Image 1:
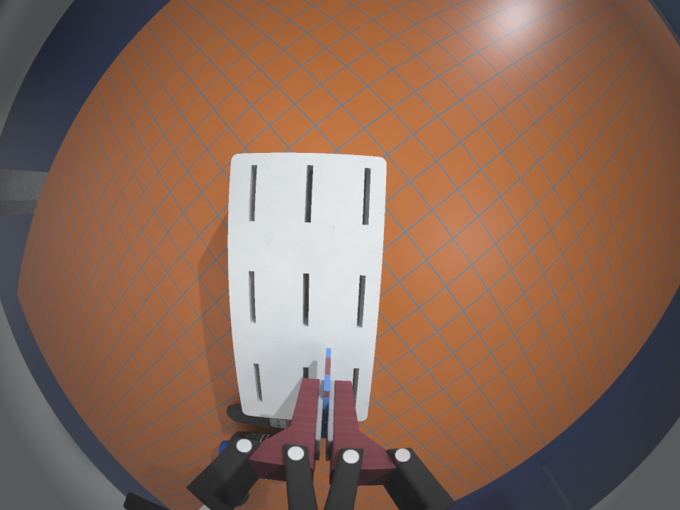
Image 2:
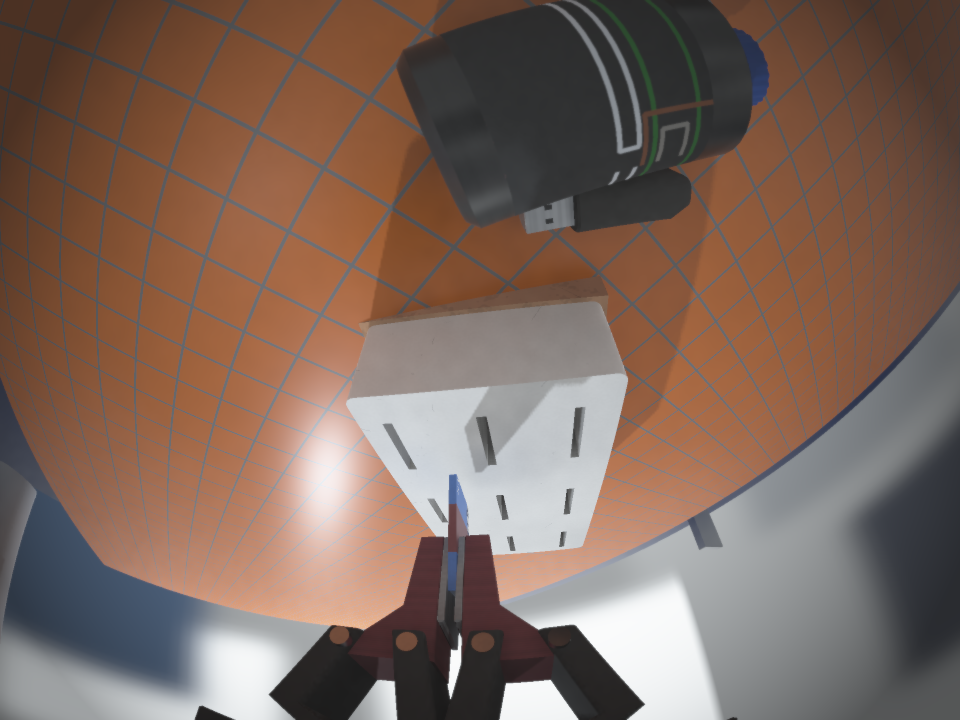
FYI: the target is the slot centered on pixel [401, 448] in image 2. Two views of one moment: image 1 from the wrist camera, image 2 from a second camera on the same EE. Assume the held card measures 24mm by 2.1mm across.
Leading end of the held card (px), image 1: (327, 370)
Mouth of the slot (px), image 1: (354, 388)
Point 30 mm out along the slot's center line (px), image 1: (361, 428)
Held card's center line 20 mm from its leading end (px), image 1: (325, 396)
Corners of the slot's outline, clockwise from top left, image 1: (353, 368), (359, 368), (355, 406), (350, 406)
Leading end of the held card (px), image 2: (459, 492)
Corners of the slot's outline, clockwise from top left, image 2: (382, 423), (391, 423), (417, 469), (408, 469)
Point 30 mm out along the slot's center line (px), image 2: (388, 550)
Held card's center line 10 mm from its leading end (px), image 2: (459, 523)
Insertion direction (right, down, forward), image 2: [0.00, -0.71, 0.71]
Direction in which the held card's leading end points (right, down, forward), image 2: [-0.03, -0.71, 0.71]
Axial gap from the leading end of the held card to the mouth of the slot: 0.0071 m
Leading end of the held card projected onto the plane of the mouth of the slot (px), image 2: (460, 471)
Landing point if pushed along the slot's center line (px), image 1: (327, 362)
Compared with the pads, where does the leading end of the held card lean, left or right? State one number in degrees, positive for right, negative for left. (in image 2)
0
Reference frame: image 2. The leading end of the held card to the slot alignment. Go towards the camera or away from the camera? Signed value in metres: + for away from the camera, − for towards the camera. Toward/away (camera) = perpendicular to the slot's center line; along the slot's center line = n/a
-0.0106
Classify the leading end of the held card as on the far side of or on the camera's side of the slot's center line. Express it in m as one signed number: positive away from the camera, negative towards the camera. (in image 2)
0.0106
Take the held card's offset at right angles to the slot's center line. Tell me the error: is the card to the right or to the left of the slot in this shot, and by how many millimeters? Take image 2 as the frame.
To the right, 17.9 millimeters
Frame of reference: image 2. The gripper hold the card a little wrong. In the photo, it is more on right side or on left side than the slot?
Right side
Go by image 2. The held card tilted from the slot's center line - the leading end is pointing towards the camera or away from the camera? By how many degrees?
0°
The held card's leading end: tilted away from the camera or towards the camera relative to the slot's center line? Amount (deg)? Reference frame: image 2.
0°
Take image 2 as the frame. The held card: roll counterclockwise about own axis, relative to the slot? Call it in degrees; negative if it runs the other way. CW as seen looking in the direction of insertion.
-2
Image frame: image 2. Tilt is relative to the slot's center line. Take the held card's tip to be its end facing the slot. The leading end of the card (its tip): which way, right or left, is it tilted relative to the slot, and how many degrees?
Left, 2°
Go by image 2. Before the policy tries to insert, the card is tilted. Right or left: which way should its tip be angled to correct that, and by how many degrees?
Right, 2 degrees
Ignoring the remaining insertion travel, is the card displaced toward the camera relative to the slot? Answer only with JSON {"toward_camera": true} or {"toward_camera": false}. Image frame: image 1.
{"toward_camera": true}
